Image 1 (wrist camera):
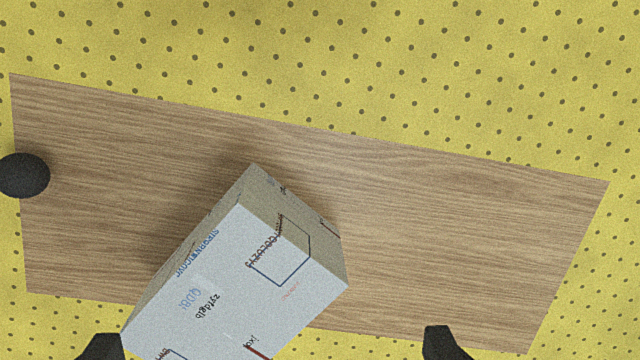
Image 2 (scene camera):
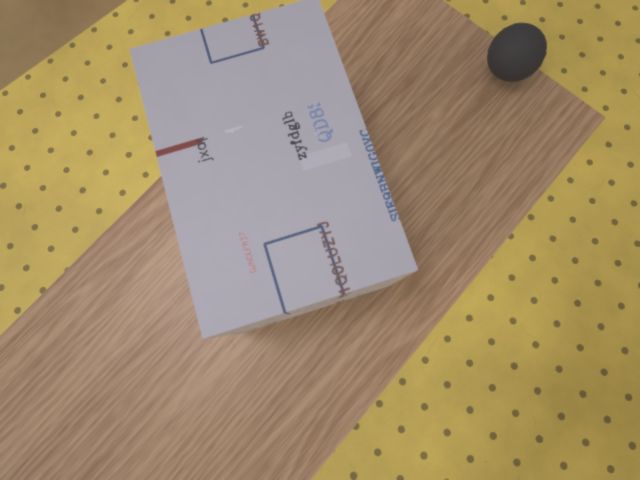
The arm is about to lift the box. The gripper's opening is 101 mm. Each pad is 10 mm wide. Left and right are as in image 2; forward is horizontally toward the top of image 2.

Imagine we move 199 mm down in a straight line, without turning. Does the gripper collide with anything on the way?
No
